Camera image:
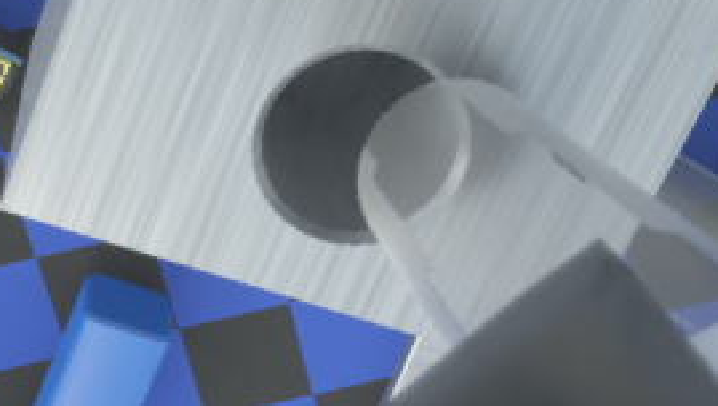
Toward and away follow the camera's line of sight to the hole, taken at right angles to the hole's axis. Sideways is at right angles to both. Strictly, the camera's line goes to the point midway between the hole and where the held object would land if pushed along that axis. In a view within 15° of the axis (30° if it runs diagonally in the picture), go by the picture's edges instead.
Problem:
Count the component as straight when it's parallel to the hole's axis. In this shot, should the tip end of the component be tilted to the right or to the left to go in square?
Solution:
It should be tilted to the right.
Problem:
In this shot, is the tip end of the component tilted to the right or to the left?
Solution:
It's tilted to the left.
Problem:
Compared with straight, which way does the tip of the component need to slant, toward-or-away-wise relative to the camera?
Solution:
Toward the camera
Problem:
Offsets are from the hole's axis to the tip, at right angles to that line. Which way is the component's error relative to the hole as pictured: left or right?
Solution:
Right
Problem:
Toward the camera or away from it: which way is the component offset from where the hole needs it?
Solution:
Away
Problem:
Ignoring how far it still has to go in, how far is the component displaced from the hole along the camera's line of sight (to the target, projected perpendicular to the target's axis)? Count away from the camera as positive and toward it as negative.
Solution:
+6 mm
